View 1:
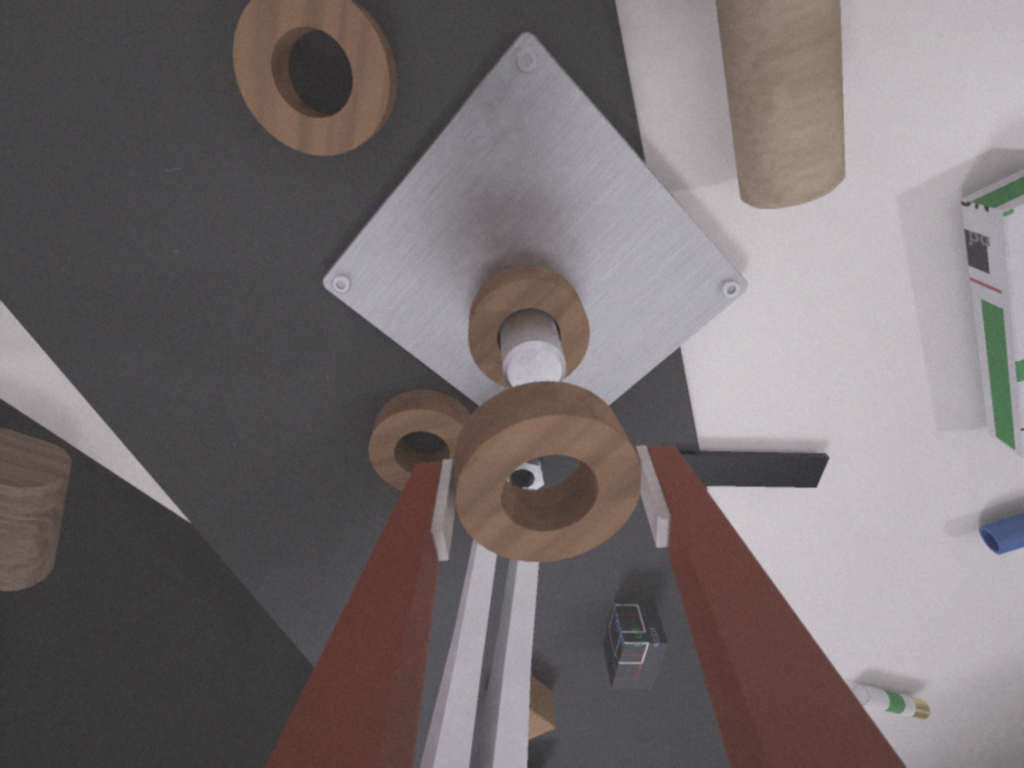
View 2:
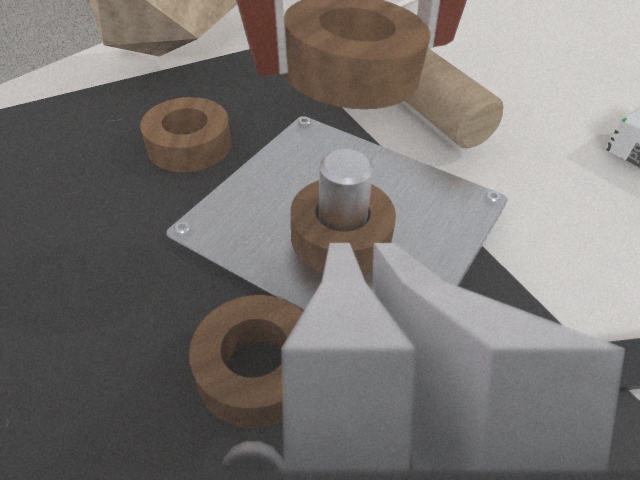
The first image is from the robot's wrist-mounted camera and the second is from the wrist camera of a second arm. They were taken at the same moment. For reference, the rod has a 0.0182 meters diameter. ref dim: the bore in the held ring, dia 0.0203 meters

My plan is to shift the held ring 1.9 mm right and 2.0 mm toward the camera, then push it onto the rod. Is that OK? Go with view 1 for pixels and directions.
No. Swing the held ring's rear end 4.3 degrees left, pivoting on its leading end. Then make that move, and push it straight on.
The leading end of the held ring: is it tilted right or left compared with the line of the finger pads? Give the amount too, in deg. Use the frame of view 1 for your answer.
6.9 degrees left
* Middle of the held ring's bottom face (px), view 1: (539, 454)
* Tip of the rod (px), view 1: (534, 372)
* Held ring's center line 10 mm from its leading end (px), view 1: (547, 482)
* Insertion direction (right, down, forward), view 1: [-0.03, -0.50, 0.87]
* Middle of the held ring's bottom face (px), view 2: (350, 72)
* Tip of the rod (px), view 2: (346, 163)
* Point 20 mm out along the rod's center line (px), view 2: (350, 112)
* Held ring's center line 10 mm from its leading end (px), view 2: (355, 37)
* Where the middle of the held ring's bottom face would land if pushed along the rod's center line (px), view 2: (343, 168)
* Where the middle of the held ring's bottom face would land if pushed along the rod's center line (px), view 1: (528, 379)
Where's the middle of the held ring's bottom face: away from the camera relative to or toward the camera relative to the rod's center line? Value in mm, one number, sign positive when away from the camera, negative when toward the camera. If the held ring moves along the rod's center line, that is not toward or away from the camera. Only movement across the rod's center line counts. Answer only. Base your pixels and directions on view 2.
-2.6
